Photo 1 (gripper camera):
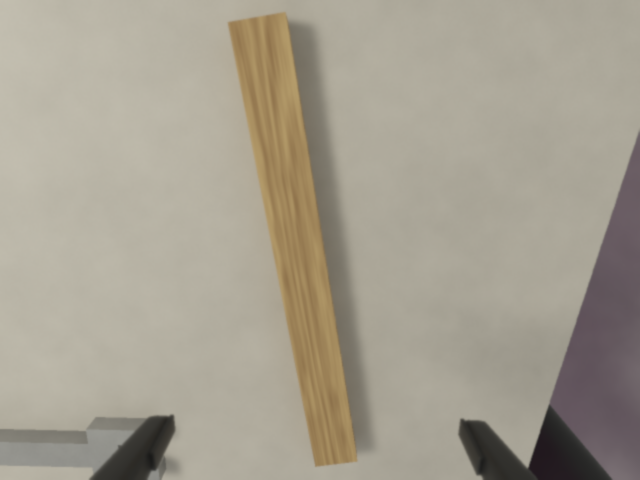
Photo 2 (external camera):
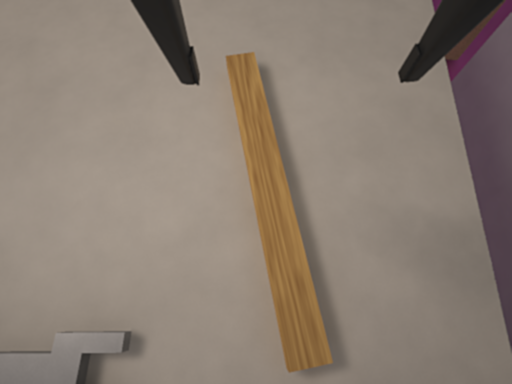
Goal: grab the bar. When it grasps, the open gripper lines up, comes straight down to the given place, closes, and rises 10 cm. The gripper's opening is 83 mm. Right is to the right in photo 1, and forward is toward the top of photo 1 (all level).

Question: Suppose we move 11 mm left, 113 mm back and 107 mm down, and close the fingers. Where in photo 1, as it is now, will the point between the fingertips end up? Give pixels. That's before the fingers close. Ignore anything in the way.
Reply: [301, 448]

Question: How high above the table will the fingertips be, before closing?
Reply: 11 mm

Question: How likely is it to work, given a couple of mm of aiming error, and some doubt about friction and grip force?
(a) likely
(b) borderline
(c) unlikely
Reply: a
